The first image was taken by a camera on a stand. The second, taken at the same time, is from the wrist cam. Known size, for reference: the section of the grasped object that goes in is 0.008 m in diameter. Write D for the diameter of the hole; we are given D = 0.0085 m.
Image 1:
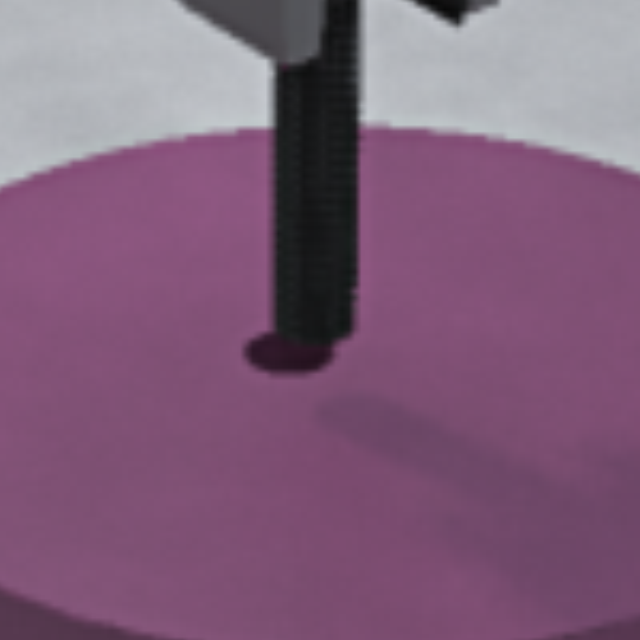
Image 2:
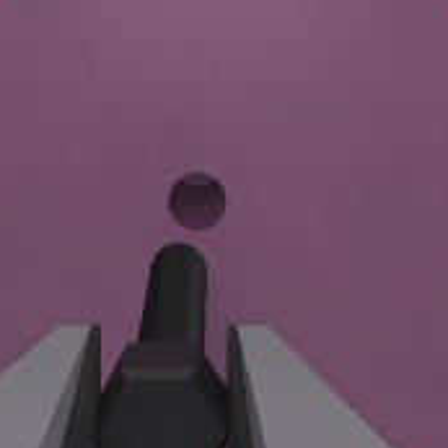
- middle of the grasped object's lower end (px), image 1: (313, 325)
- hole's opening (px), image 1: (289, 352)
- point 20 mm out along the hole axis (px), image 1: (290, 160)
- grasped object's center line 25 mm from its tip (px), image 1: (316, 82)
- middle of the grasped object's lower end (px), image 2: (178, 269)
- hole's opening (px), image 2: (197, 201)
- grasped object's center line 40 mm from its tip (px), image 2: (162, 419)
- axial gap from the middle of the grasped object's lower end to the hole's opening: 7.2 mm
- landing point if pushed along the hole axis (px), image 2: (179, 252)
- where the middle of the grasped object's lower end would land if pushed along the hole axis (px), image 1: (313, 393)

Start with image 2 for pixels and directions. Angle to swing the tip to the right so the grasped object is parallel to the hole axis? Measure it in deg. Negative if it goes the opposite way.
-1

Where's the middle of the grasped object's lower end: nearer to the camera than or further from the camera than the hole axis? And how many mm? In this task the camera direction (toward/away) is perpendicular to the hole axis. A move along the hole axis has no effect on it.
further, 7.5 mm

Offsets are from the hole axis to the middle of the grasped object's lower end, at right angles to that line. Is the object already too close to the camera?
No

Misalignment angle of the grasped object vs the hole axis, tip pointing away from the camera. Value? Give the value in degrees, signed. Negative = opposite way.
-2

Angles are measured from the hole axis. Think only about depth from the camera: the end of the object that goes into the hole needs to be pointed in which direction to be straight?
Away from the camera

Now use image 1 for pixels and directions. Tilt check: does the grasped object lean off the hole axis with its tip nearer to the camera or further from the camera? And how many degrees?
further, 2 deg

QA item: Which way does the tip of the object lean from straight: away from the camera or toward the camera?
The tip leans 2° away from the camera.
